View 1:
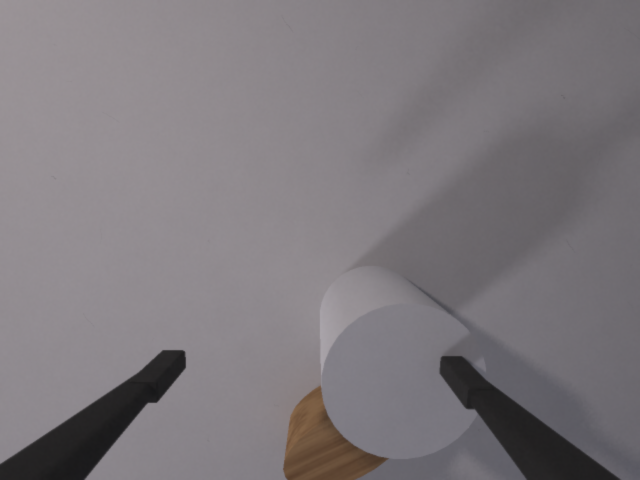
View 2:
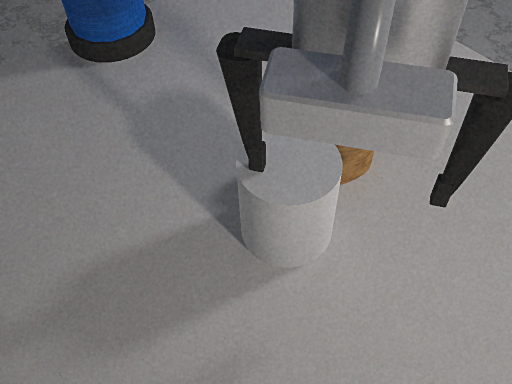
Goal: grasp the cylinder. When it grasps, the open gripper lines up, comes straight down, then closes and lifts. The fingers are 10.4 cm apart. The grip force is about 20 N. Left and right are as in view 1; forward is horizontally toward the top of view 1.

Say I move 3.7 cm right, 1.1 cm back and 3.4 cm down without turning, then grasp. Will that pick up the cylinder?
Yes.

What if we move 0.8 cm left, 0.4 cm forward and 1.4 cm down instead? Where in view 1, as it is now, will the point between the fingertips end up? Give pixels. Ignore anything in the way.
[296, 337]

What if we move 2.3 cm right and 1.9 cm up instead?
[379, 390]

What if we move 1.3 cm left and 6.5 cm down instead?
[294, 307]
